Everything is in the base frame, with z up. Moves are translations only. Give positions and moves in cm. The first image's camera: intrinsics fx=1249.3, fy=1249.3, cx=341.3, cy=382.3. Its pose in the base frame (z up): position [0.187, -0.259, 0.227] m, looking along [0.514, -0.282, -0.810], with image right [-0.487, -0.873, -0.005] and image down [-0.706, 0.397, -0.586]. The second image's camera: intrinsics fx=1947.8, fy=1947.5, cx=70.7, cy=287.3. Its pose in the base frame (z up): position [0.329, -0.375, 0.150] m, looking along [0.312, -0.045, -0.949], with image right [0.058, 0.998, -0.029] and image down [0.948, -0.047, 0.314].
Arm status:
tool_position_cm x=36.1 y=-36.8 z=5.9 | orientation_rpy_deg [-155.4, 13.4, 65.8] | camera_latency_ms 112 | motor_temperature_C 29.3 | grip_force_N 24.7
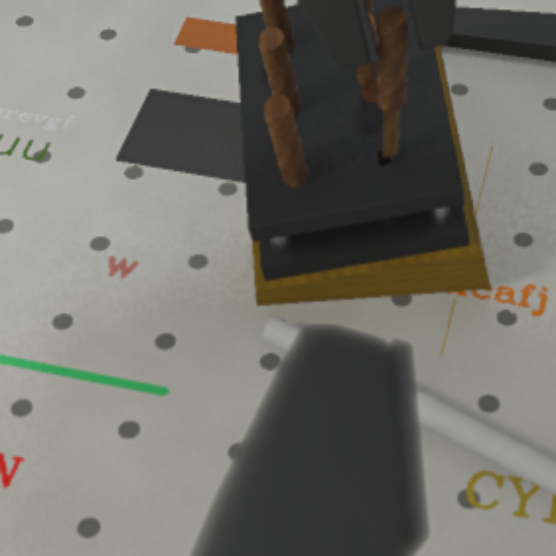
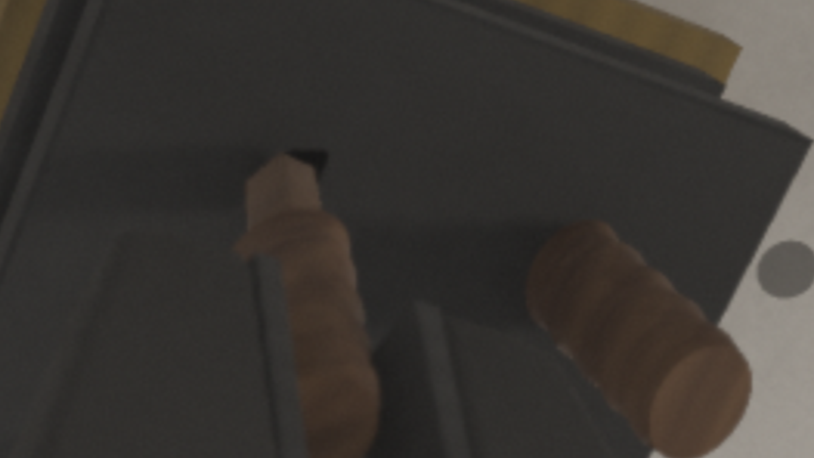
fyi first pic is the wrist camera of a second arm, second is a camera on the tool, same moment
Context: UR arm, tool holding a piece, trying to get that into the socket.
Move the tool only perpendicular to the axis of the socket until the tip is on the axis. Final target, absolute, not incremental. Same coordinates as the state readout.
x=36.2 y=-36.6 z=5.9
